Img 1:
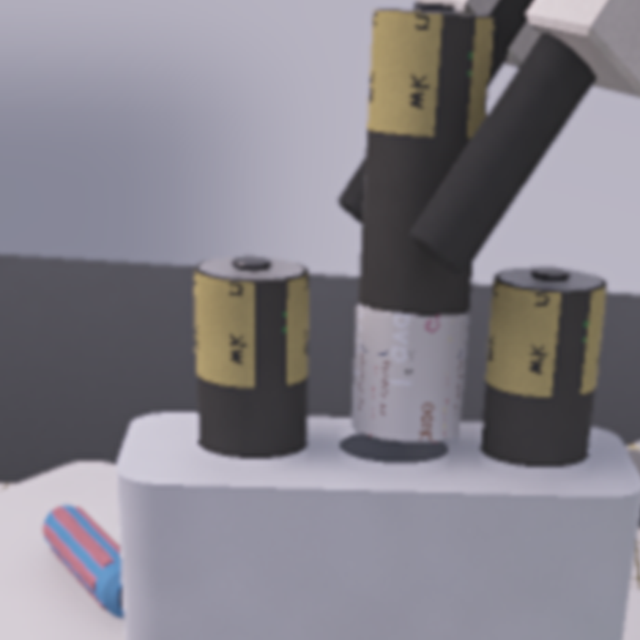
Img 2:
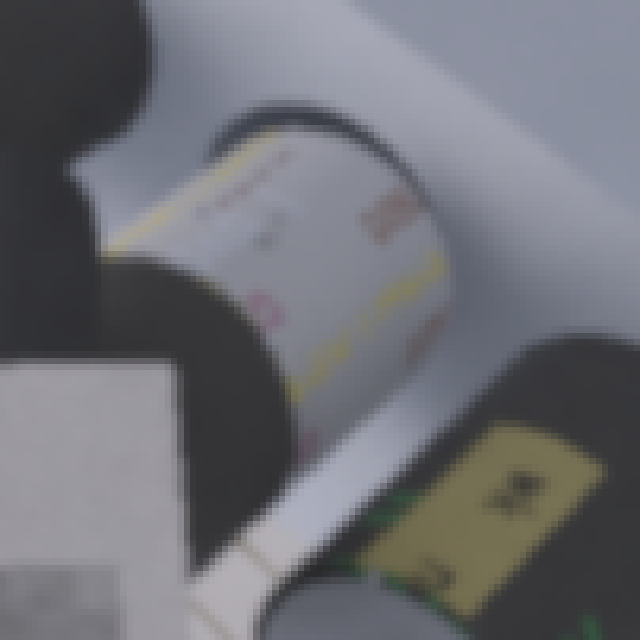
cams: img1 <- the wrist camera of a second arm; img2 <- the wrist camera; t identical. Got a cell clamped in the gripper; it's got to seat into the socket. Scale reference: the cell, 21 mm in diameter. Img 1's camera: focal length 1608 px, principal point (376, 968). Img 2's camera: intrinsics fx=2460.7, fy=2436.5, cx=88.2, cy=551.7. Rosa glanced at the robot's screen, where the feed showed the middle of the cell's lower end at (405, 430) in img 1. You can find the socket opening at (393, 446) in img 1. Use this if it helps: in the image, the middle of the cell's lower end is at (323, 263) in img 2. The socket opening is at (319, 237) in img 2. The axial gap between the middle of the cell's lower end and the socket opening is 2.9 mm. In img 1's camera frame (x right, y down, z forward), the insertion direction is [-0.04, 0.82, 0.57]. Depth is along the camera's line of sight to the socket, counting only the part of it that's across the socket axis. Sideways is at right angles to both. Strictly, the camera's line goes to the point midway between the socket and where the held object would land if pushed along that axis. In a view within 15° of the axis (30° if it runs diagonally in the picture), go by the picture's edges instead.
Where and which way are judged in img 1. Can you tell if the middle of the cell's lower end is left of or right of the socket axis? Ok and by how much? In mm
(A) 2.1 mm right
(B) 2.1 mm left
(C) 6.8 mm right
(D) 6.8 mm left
A
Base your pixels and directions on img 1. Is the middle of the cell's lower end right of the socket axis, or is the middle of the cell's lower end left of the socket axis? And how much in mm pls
right, 2.1 mm
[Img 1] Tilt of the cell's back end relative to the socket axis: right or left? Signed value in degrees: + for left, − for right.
-1
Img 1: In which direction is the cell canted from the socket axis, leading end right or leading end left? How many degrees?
left, 1°
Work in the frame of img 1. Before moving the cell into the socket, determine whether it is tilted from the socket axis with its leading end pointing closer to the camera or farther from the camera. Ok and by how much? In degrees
closer, 4°
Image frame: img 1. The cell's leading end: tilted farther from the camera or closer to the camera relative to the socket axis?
closer
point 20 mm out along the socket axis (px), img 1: (398, 339)
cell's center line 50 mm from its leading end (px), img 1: (425, 142)
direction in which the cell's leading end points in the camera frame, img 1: [-0.06, 0.86, 0.50]
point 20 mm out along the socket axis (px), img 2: (163, 361)
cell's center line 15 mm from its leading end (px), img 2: (217, 350)
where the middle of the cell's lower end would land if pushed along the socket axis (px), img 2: (345, 246)
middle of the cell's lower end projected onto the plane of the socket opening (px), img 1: (404, 445)
